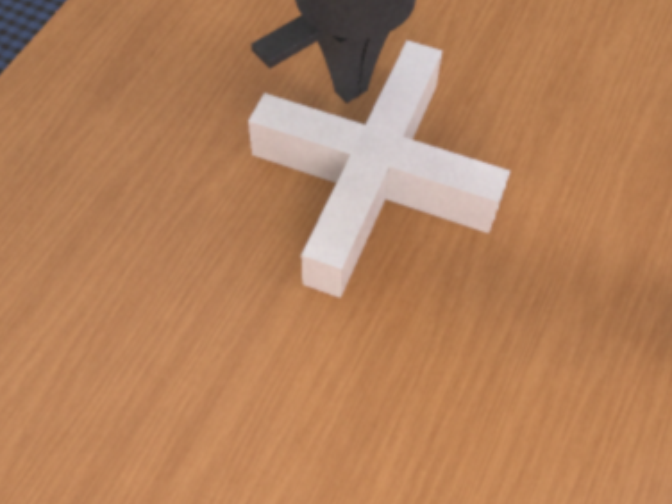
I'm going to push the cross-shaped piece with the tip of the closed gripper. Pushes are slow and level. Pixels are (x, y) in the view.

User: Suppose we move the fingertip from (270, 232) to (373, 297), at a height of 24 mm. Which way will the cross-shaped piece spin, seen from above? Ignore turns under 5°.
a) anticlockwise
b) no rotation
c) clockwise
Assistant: a

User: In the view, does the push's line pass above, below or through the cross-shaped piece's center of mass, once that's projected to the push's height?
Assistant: Below it
